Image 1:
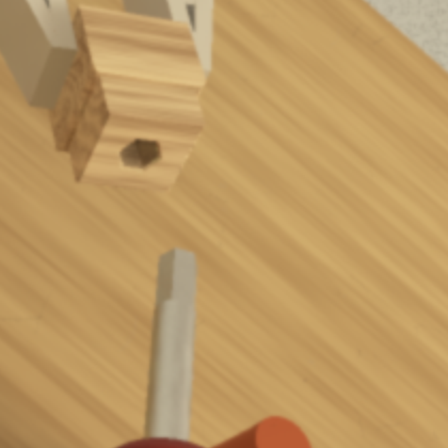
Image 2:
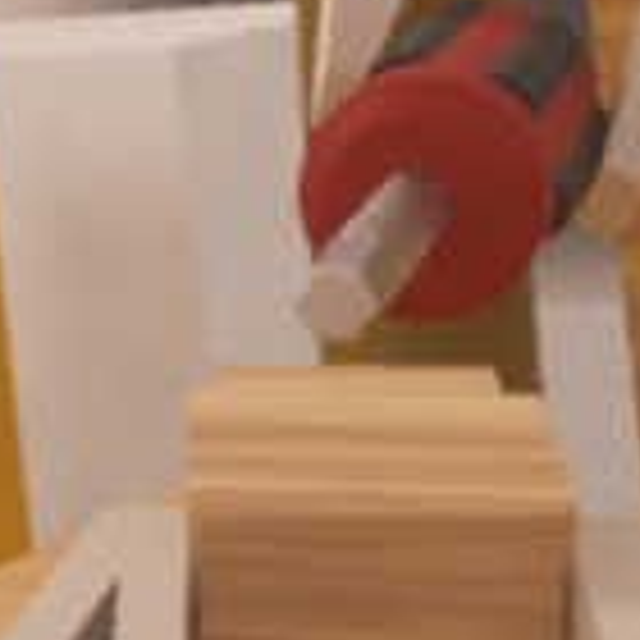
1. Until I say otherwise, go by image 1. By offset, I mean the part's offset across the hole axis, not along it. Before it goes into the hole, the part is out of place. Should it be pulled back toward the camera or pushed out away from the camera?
Pushed out
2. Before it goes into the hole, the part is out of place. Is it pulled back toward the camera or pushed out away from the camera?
Pulled back
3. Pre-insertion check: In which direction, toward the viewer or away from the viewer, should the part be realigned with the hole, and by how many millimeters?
Away from the viewer, 2.9 mm
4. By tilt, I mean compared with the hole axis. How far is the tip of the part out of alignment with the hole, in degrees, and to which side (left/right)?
14 degrees, right
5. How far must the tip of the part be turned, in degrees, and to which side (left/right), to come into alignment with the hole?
14 degrees, left
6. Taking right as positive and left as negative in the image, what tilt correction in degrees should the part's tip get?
-14°
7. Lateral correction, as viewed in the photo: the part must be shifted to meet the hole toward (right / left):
Left
